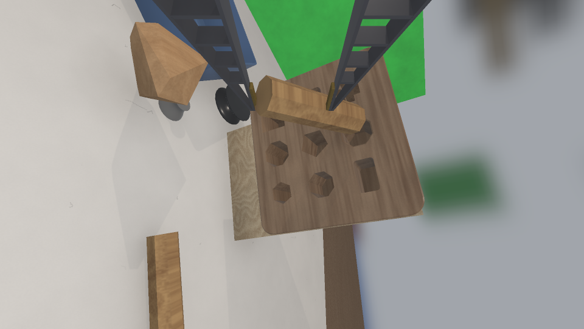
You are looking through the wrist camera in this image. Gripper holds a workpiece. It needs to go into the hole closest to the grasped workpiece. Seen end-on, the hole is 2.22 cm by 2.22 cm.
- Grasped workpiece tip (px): (353, 119)
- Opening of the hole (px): (356, 131)
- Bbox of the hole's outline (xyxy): [341, 117, 371, 145]
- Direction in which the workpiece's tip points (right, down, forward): [0.82, 0.07, 0.56]
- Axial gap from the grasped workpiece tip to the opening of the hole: 7 mm
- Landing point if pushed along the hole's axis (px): (355, 122)
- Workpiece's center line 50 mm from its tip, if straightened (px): (338, 87)

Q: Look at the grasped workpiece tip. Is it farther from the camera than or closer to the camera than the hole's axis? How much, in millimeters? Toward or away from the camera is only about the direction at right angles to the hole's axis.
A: Farther, 7 mm

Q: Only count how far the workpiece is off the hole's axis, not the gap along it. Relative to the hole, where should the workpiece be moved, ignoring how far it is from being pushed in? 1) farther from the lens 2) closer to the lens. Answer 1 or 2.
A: 2

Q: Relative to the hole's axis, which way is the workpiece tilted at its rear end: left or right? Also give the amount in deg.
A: Left, 31°

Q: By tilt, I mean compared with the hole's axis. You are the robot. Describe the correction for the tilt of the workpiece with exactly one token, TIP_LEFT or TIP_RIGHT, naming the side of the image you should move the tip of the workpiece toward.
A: TIP_LEFT
